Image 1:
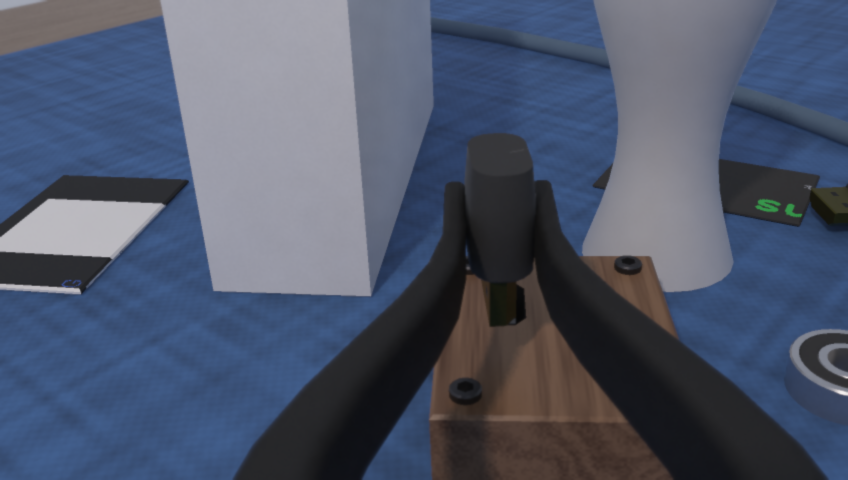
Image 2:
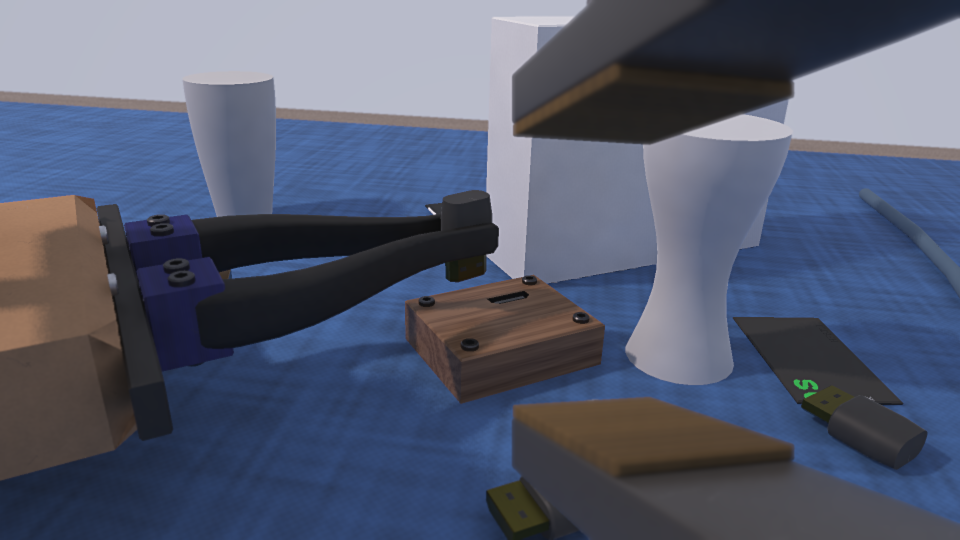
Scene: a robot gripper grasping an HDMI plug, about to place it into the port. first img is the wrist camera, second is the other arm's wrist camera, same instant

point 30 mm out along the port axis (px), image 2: (513, 213)
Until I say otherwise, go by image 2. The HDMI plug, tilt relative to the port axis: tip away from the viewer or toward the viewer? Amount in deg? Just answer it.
1° away
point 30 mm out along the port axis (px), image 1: (512, 154)
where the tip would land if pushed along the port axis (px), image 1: (498, 349)
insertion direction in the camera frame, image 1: [0.04, 0.88, 0.47]
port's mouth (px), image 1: (511, 302)
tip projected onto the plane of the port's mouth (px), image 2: (467, 303)
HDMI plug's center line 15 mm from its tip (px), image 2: (466, 233)
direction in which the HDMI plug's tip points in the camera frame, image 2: [0.01, 0.90, 0.43]
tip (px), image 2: (467, 276)
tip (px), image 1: (498, 301)
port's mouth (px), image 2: (509, 297)
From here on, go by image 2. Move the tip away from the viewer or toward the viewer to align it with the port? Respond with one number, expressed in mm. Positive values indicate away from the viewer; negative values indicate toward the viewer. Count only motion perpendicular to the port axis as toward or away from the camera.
5.0
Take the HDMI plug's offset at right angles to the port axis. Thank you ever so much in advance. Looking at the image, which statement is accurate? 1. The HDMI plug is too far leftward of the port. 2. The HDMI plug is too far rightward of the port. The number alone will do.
1
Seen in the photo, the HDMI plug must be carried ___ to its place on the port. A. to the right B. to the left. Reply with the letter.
A
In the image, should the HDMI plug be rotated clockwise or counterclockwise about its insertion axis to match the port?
clockwise
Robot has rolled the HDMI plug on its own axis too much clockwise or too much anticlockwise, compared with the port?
anticlockwise
